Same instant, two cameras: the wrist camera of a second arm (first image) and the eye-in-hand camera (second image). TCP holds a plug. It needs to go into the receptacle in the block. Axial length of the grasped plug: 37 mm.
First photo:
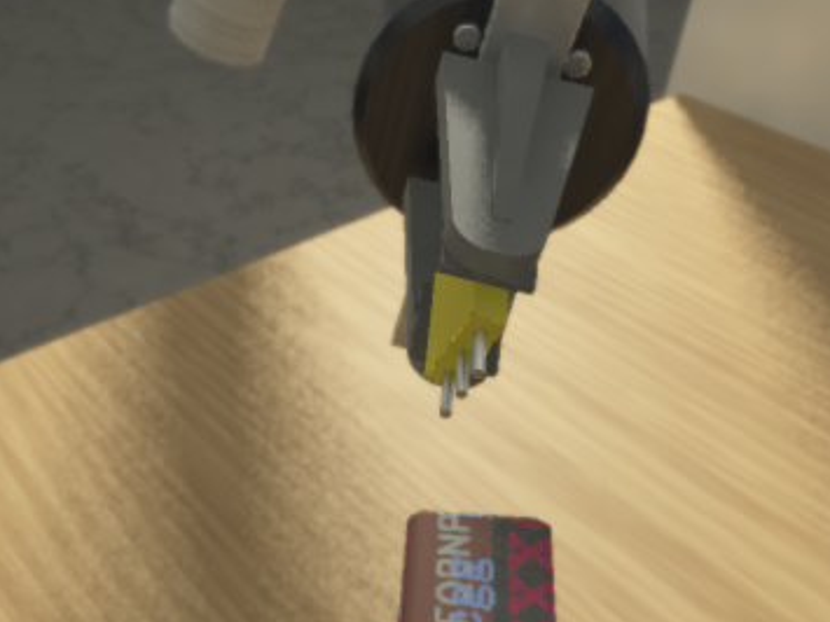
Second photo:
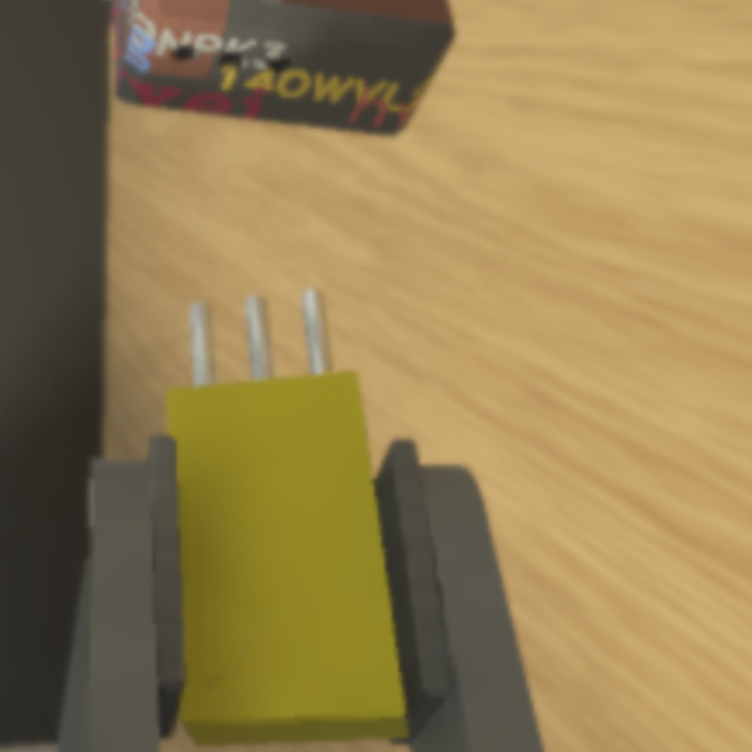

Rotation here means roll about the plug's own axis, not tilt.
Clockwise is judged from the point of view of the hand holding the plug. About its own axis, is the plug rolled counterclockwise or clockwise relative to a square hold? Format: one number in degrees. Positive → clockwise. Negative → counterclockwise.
-13

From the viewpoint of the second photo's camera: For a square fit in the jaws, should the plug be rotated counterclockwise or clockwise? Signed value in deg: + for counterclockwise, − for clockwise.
-13

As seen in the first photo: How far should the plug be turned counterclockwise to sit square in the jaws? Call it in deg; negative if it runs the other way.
13

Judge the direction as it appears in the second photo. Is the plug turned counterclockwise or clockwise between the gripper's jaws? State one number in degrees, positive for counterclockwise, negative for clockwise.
13
